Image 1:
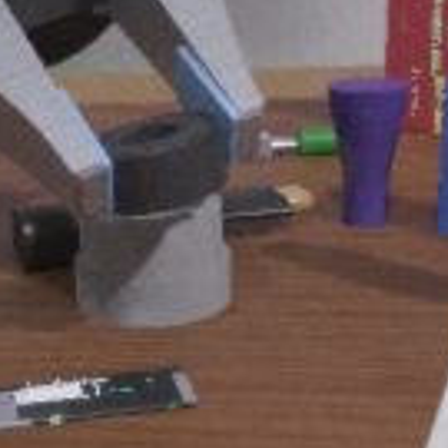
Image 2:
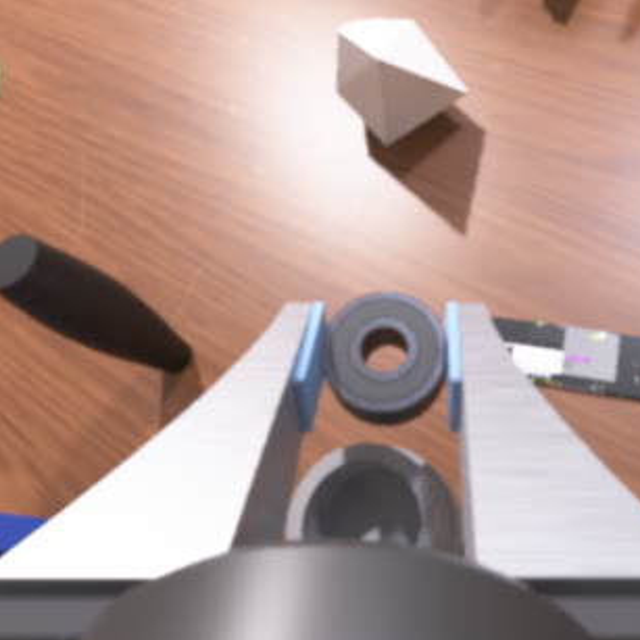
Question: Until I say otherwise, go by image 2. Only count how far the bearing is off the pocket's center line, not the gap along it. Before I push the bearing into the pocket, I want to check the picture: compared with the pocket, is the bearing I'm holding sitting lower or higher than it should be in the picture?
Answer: higher
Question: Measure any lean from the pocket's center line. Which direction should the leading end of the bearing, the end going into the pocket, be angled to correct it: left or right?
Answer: right
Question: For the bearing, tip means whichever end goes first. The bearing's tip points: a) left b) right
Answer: a
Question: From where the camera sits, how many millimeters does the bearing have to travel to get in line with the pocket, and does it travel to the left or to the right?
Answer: 9 mm, to the left
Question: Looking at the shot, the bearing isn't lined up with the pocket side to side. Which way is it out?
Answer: Right
